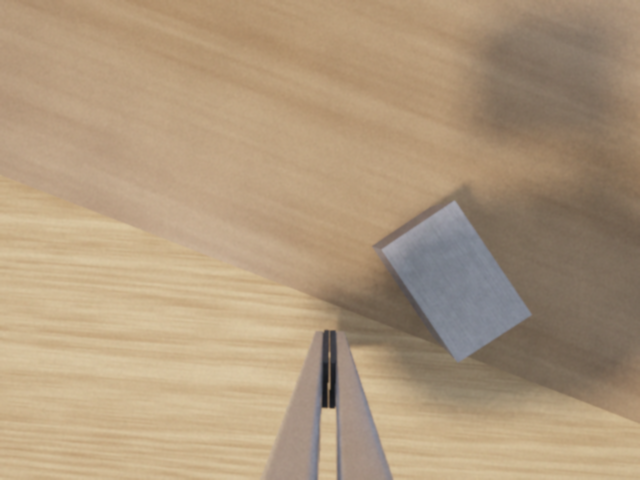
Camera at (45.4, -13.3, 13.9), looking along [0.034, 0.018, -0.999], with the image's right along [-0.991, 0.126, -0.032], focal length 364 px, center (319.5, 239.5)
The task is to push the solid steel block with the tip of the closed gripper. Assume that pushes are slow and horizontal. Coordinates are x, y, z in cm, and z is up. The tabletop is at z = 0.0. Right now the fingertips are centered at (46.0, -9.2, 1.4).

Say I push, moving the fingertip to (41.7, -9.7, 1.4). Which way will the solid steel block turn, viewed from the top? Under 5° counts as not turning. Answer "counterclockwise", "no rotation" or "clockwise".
counterclockwise

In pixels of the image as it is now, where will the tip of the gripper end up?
(452, 321)

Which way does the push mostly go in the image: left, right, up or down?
right

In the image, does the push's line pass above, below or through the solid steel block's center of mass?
Below it
